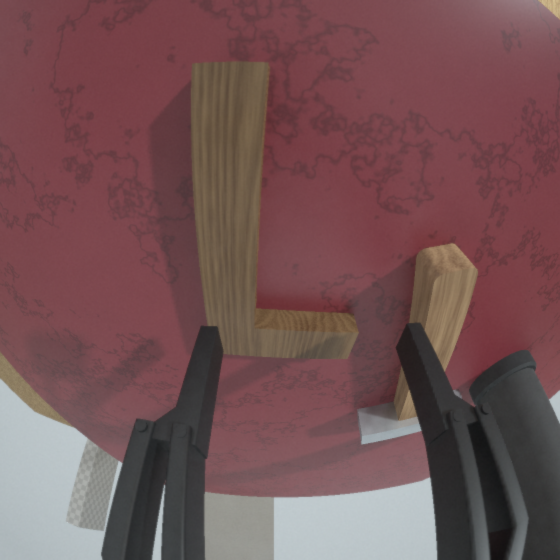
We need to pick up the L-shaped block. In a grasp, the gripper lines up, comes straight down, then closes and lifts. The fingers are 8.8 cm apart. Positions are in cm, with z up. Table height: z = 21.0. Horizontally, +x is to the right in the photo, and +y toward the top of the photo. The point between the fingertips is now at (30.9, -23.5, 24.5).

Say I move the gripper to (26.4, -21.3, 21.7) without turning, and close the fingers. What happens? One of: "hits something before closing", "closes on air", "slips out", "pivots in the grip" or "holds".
holds

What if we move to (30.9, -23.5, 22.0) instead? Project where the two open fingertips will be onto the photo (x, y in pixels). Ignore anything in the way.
(228, 303) and (387, 302)

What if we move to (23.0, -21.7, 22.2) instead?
(94, 281) and (241, 281)

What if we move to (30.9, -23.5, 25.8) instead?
(216, 362) and (408, 357)

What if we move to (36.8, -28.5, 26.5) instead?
(334, 419) and (460, 401)

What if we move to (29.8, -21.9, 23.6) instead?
(195, 302) and (383, 302)

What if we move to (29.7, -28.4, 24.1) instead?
(215, 384) and (356, 383)
